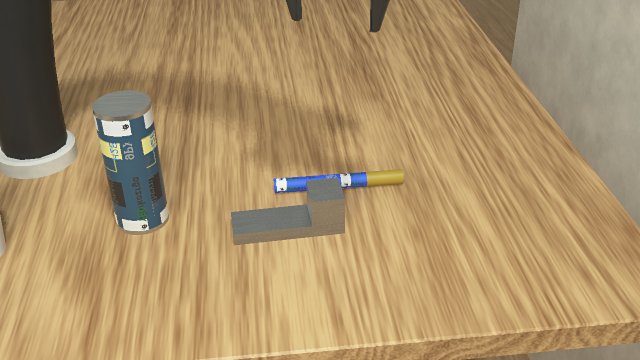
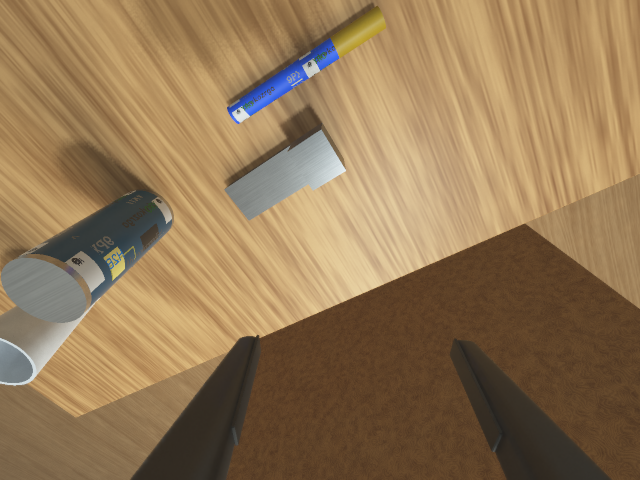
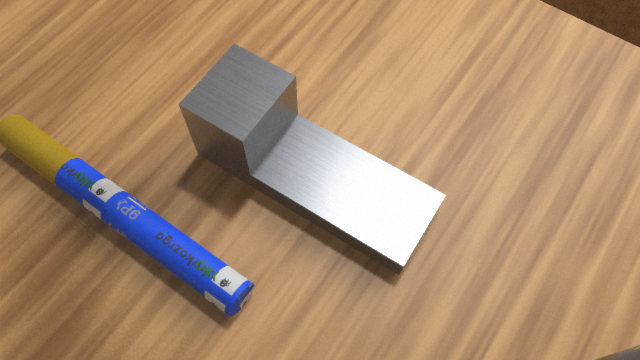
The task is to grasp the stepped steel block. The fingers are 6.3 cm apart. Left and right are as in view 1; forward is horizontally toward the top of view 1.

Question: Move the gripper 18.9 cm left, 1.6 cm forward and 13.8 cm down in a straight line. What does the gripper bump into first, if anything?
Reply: The can
